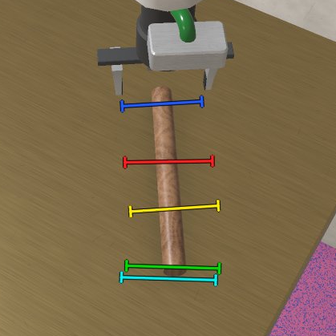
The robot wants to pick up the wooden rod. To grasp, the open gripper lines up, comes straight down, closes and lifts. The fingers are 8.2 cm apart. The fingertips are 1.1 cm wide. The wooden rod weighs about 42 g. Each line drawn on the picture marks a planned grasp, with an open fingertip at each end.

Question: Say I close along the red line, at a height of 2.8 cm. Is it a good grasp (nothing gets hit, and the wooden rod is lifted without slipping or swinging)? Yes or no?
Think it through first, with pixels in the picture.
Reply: Open fingertips: [125, 162] and [212, 161]
Way in: clear.
Between the pads: nothing. They close 0.8 cm short of it.
Answer: No
